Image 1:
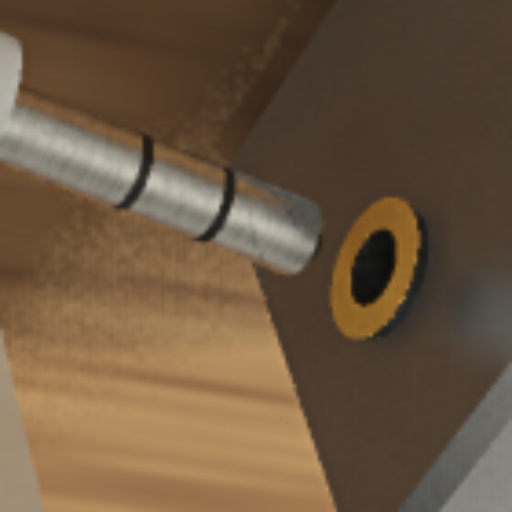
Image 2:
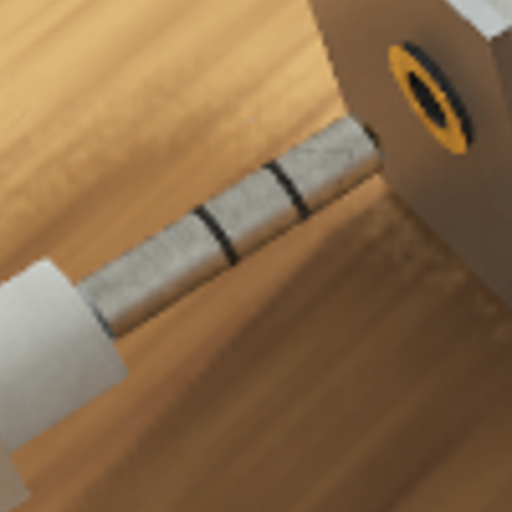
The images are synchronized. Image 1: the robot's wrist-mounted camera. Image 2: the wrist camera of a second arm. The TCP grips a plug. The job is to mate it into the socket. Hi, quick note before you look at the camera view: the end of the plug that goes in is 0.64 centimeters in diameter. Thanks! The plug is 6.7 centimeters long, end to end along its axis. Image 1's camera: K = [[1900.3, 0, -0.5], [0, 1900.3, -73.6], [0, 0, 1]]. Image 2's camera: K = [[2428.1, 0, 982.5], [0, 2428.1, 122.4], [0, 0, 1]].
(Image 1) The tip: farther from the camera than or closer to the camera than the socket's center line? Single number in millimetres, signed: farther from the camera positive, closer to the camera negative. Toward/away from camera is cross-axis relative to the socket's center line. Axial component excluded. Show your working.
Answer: Image 1: tip at (308, 241), socket at (373, 267)
Image 2: tip at (371, 137), socket at (427, 100)
Let g be the gap along the axis, d the offset away from image 1's camera, and s the offset downward in image 1
s ≈ 0.0 mm
In image 1 it looks 5.6 mm out along the axis: 0.87 g + 0.5 d = 5.6
In image 2 it looks 0.1 mm across the axis (down is positive): 0.93 d + 0.36 s = 0.1
Solving: g = 6.4 mm, d = 0.1 mm
=> +0.1
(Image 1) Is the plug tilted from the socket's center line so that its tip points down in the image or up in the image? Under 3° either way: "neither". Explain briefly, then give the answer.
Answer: Tip at (308, 241)
20 mm back along its center line: (95, 157)
If it were straight, that would be at (95, 159)
The difference has a component of 1.6 px up in the image
At about 12.74 px/mm, that's 1.6 / 12.74 = 0.1 mm
Its tail end leans asin(0.1 / 20) = 0° that way
=> neither
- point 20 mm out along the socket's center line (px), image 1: (165, 186)
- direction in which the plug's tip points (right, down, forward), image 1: [0.88, 0.38, 0.27]
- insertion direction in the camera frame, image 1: [0.89, 0.37, 0.28]
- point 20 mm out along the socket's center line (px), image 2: (245, 215)
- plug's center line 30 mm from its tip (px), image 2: (87, 317)
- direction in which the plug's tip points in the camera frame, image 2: [0.74, -0.53, 0.41]
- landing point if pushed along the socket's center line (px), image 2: (427, 101)
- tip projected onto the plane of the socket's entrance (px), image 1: (373, 266)
